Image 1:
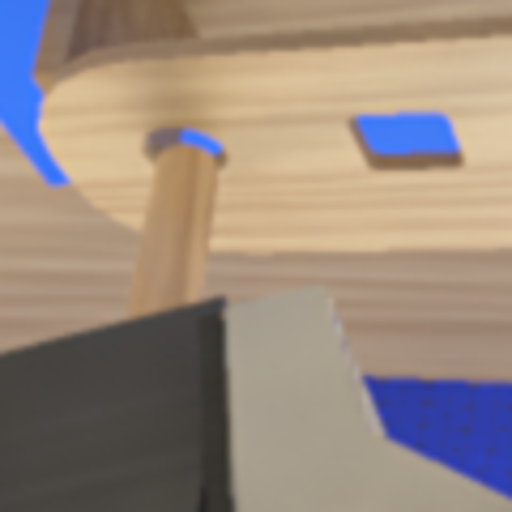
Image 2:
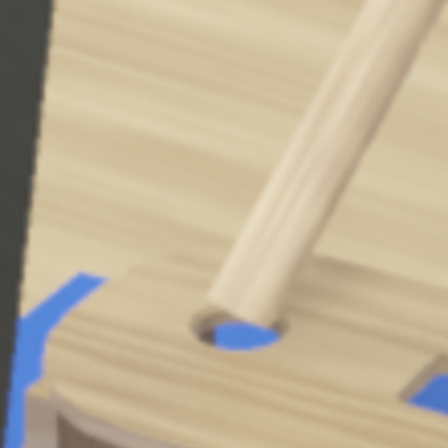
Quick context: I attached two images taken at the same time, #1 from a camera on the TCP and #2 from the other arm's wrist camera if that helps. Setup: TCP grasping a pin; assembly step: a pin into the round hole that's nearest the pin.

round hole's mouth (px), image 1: (183, 152)
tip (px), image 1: (186, 173)
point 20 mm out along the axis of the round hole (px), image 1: (141, 362)
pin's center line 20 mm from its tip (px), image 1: (166, 294)
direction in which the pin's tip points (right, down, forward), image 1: [0.10, -0.64, 0.77]
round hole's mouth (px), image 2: (238, 325)
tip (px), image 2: (239, 311)
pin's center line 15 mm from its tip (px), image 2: (331, 141)
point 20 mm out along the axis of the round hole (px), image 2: (244, 95)
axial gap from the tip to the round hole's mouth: 2 mm
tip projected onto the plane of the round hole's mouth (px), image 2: (238, 330)
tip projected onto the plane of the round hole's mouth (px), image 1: (189, 156)
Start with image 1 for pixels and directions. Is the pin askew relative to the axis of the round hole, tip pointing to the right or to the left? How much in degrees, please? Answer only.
1° left
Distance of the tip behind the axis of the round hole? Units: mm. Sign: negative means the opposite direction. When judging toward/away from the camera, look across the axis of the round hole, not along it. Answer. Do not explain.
0
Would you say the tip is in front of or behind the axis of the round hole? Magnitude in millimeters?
0 mm
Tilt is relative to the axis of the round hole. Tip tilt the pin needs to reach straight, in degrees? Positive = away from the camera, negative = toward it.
-33°
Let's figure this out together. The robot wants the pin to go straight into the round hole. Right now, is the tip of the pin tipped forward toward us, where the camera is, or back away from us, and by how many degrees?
Back away from us, 33 degrees.
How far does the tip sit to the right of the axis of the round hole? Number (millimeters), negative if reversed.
1
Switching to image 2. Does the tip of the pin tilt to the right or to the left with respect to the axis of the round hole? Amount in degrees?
27° left
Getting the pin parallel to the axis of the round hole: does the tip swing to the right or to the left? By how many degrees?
27° right
